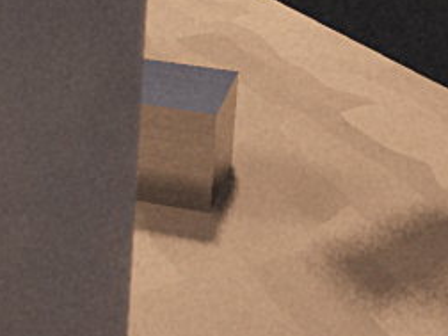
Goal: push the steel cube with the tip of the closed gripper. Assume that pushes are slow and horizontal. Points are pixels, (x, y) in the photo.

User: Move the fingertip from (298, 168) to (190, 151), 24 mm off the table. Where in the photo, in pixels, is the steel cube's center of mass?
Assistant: (173, 132)

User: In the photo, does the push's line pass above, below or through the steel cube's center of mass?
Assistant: Below it

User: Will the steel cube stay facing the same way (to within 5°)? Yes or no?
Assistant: No
